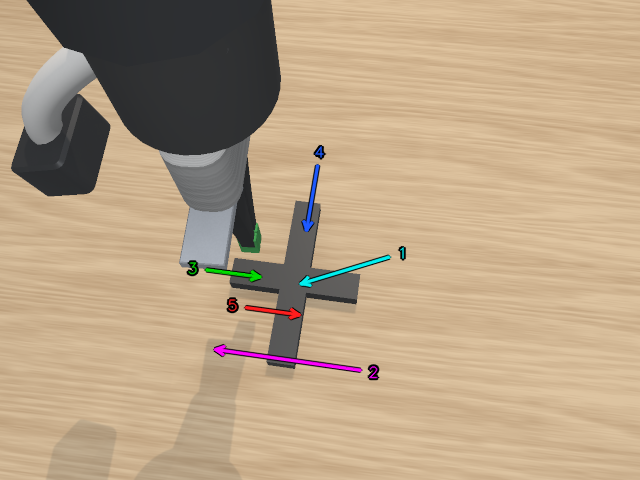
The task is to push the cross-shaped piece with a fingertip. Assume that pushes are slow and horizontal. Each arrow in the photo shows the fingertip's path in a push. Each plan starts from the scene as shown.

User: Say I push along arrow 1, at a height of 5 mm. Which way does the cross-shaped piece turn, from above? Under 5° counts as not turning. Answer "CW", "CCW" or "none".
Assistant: CW

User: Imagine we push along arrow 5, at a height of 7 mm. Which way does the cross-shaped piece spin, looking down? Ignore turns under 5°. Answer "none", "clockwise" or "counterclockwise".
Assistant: counterclockwise

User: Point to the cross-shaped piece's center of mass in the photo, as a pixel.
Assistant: (295, 281)
